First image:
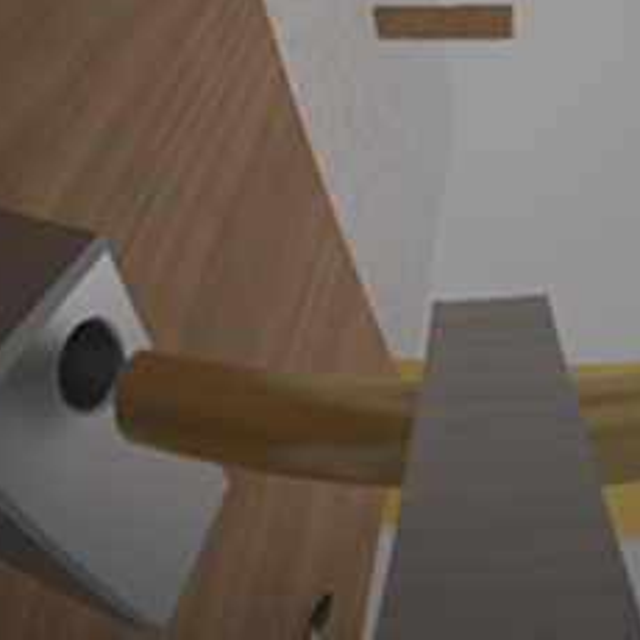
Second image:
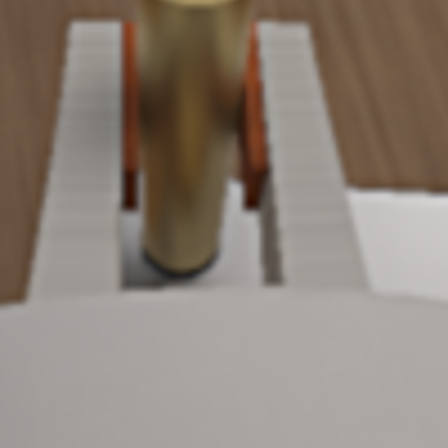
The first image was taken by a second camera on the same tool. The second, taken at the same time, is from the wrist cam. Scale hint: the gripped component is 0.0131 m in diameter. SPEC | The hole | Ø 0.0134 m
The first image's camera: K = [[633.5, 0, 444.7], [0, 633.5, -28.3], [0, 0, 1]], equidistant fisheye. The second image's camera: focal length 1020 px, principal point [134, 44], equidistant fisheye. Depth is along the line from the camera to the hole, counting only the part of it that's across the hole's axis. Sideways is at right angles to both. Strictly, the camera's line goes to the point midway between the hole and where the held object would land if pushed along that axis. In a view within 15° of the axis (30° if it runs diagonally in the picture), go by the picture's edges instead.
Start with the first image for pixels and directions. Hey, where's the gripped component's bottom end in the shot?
[142, 397]

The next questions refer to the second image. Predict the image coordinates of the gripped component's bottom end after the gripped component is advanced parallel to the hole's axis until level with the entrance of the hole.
[179, 252]

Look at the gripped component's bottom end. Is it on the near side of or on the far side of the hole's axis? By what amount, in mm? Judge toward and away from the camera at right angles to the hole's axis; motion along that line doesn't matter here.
2.2 mm to the near side

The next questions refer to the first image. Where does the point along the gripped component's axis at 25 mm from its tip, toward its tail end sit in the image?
[333, 429]

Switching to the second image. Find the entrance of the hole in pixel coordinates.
[180, 240]

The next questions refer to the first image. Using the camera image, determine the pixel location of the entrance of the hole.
[93, 367]

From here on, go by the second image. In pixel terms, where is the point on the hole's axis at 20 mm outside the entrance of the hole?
[185, 198]

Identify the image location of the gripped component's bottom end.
[182, 234]

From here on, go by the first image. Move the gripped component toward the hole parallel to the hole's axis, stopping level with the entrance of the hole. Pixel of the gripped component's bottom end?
[85, 378]

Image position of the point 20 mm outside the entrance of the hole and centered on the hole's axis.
[223, 404]

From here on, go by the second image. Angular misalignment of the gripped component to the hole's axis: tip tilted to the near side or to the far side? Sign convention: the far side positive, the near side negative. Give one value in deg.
-3

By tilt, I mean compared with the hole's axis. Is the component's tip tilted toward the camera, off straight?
Yes.

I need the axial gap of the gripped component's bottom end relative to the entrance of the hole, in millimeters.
9.4

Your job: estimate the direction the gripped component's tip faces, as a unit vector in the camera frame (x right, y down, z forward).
[0.02, 0.56, 0.83]

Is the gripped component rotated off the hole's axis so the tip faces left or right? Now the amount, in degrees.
1° right

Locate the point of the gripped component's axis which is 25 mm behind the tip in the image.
[186, 165]
